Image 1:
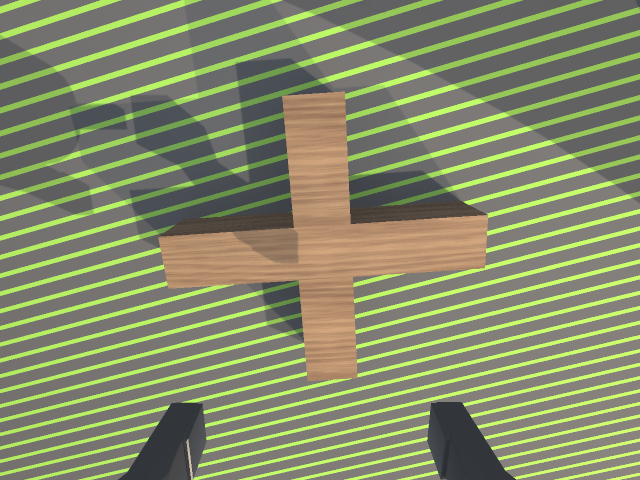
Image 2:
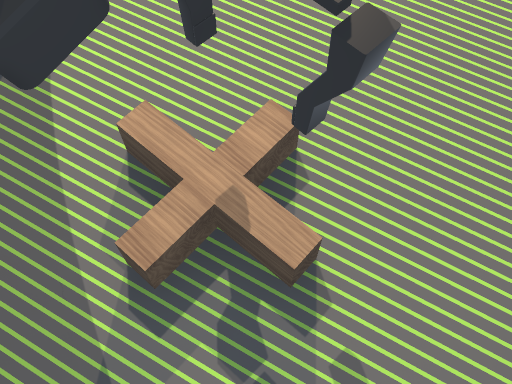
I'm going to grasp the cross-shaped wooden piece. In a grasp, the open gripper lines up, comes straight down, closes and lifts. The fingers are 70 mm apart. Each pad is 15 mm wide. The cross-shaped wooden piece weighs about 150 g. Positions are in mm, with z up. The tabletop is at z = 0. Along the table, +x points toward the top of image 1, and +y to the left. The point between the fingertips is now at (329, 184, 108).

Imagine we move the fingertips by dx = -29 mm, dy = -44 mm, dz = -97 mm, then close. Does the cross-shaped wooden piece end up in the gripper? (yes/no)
no

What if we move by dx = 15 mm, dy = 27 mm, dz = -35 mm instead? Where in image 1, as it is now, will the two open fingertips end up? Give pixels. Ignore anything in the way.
(156, 323) and (336, 323)

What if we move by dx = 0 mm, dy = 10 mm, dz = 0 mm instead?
(172, 422) and (396, 421)
